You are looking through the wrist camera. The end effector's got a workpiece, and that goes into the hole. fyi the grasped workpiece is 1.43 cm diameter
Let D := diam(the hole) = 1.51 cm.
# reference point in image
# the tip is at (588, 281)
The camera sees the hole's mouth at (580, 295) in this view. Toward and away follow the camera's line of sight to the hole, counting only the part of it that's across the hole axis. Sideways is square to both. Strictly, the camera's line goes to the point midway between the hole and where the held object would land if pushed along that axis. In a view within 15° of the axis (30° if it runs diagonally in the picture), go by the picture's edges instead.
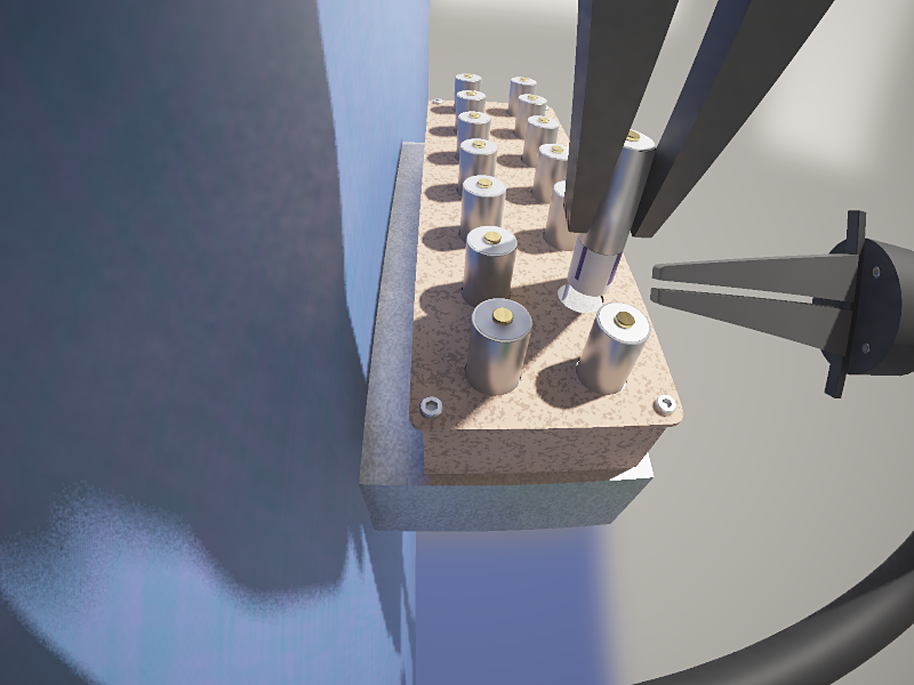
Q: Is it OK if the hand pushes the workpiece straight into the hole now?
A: Not yet. Shift the workpiece 1.0 mm left and 3.5 mm toward the camera. Then slide it straight in.
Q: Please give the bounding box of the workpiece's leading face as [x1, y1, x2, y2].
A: [566, 267, 610, 297]
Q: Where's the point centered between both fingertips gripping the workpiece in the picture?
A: (606, 224)
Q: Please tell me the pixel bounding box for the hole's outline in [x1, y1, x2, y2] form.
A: [557, 279, 603, 312]
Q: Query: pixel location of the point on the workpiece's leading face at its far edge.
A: (592, 268)
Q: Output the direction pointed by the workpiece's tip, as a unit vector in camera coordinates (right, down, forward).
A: [-0.05, 0.65, 0.76]
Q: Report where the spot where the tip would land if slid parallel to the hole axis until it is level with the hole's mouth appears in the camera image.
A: (586, 290)
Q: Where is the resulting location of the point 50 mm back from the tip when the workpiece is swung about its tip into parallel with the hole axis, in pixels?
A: (630, 137)
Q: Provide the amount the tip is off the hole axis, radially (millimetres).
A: 3.7 mm
